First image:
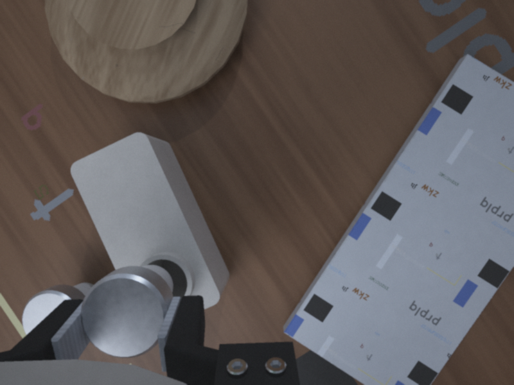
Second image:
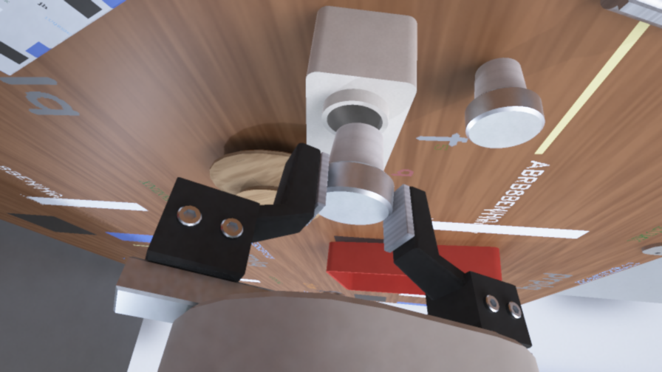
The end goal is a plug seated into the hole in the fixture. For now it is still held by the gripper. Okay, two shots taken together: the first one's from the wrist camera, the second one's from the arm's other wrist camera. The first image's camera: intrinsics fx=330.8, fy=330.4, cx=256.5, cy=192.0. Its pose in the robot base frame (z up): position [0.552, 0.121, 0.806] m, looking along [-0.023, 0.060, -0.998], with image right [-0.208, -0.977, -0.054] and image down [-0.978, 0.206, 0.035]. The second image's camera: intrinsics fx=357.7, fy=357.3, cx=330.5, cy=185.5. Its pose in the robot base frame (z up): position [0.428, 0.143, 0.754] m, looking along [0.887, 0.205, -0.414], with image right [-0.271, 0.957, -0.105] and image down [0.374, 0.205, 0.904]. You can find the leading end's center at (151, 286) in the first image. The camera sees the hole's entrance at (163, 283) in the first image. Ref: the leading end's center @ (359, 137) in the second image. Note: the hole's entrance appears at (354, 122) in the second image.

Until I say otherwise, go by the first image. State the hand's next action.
Tilt the plug's rear end 4° to the left, pivoting on its leading end. Shift the plug 3 mm to the right and 1 mm toward the bottom of the picture. Then push it straight in.
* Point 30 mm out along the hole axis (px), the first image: (127, 315)
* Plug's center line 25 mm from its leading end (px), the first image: (124, 316)
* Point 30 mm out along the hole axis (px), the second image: (346, 205)
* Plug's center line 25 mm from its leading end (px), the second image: (350, 206)
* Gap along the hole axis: 5 mm
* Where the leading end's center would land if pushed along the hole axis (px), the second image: (360, 125)
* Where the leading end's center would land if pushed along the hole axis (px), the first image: (156, 282)
